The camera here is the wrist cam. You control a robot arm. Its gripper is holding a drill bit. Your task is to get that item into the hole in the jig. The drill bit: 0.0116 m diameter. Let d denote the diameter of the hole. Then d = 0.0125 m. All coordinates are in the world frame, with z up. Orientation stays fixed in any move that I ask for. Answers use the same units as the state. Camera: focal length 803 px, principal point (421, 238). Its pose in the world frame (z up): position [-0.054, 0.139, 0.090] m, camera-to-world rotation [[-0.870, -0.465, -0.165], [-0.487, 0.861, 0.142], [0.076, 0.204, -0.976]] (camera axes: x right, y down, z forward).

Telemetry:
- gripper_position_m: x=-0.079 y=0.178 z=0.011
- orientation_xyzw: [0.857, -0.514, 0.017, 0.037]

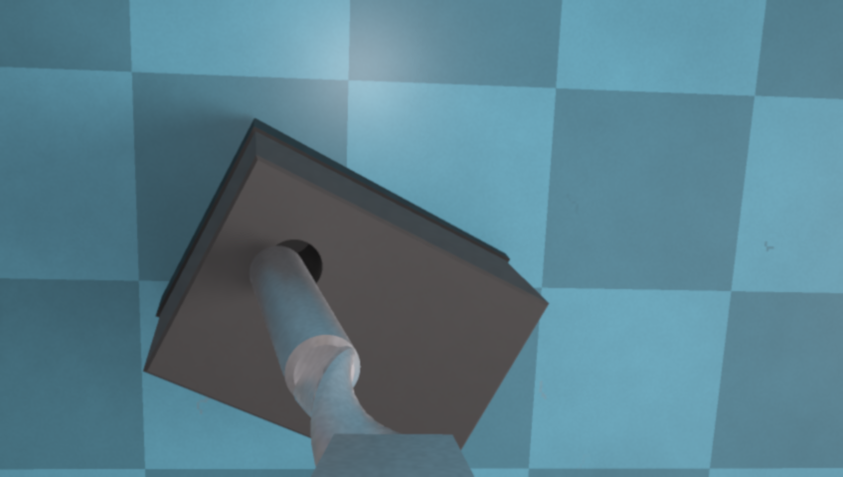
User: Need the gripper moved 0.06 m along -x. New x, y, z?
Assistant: x=-0.139 y=0.178 z=0.011
